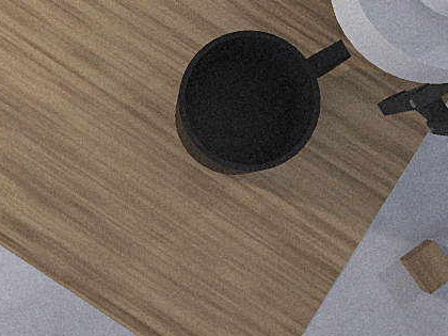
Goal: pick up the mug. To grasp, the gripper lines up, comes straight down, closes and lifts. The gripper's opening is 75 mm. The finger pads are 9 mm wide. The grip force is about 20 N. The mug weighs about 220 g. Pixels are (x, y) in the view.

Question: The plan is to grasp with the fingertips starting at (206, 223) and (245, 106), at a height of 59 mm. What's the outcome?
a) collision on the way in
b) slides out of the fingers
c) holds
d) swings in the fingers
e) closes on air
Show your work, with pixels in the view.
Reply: Way in: clear.
The fingers overlap it by 29 mm from their tips.
Width at the pads: 3 mm
Once gripped, the pads press on it head-on.
Weight: about 220 g
Center of mass: (247, 105), 43 mm horizontally from the middle of where it's gripped
The pads can hold that.
Answer: c
